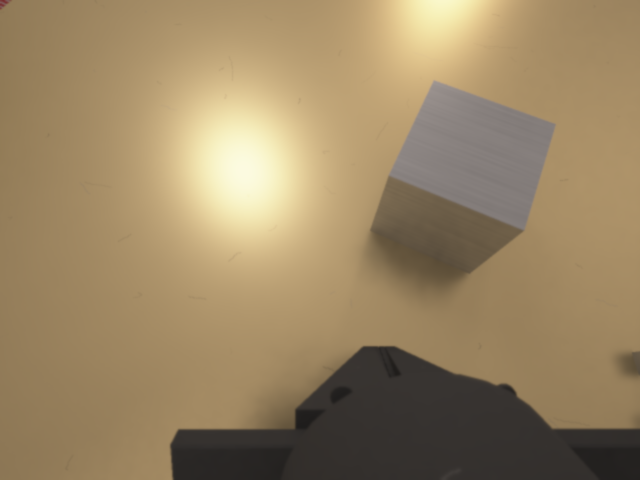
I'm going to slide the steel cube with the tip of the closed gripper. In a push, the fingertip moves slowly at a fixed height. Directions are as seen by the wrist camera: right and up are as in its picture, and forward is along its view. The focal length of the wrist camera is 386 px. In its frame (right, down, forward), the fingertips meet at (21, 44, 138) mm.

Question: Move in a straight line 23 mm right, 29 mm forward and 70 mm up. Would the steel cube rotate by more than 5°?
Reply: Yes

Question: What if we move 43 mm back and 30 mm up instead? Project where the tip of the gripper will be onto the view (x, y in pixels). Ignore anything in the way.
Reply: (404, 296)

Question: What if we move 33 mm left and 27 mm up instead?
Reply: (284, 287)

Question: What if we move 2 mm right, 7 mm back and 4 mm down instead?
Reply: (386, 381)

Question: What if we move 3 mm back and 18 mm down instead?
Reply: (379, 419)
